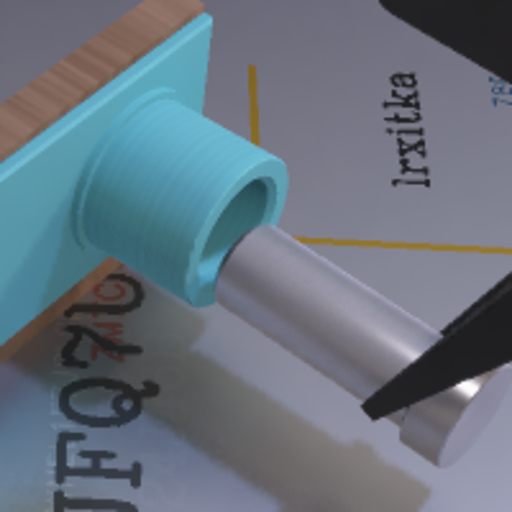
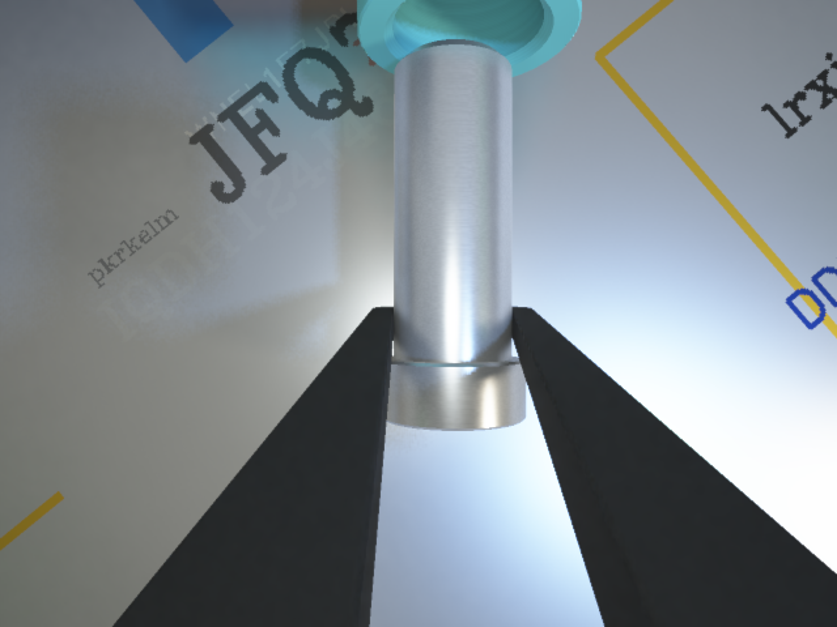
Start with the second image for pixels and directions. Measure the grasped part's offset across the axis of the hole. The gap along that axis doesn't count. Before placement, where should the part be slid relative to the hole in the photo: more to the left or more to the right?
It should be slid more to the right.
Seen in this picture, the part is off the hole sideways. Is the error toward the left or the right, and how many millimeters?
Toward the left, 3.0 mm
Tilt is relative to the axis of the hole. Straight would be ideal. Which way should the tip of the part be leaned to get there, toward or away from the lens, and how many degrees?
Away from the lens, 2°
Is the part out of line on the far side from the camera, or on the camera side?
On the far side from the camera, 4.8 mm.
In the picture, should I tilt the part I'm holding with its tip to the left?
Yes
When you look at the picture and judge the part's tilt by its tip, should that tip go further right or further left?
The tip should go further left.
